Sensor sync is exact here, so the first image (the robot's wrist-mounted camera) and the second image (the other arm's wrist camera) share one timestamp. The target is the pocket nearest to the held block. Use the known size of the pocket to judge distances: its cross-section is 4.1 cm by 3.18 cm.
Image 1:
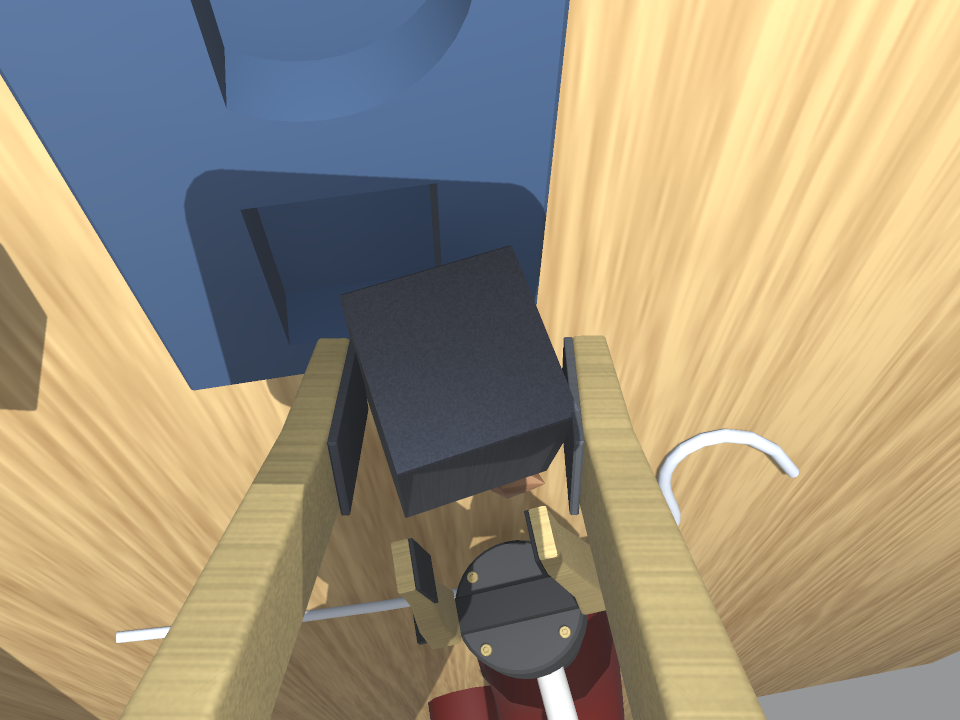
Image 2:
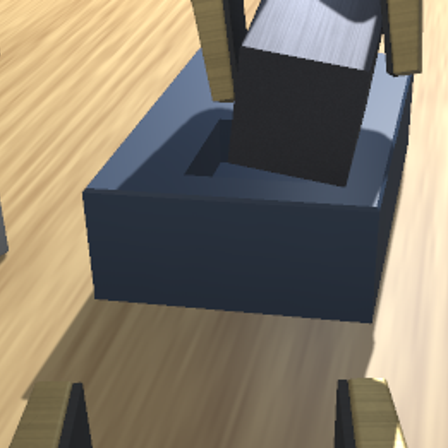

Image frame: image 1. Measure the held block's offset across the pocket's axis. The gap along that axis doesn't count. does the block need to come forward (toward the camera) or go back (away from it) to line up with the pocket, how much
forward, 6.3 mm
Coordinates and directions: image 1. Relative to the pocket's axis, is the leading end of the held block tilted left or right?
Left
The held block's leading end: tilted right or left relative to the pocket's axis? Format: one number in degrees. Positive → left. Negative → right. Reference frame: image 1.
9
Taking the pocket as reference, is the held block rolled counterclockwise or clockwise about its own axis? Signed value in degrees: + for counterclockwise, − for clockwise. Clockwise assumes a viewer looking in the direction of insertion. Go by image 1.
0
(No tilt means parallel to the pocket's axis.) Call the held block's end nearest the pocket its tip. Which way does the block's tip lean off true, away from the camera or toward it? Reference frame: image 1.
Toward
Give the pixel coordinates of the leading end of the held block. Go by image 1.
(427, 315)
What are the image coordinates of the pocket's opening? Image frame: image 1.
(355, 273)
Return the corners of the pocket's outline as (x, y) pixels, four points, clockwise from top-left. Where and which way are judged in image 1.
(240, 209), (437, 183), (445, 322), (289, 345)
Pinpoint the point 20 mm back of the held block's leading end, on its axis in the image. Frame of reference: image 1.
(462, 413)
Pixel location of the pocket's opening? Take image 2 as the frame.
(259, 148)
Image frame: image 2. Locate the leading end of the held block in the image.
(300, 133)
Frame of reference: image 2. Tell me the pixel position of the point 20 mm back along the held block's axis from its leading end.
(312, 62)
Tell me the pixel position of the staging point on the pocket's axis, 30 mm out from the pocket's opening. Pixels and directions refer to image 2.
(258, 34)
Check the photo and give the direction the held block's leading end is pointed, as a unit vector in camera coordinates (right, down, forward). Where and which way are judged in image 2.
[-0.08, 0.65, 0.76]
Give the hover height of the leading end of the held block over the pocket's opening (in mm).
7.3
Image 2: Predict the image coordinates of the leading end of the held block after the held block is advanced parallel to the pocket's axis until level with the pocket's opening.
(299, 159)
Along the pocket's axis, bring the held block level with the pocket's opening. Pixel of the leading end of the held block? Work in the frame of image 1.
(421, 284)
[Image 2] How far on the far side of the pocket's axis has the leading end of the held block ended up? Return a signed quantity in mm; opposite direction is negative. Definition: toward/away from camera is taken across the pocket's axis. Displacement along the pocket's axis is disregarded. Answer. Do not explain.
-8.2
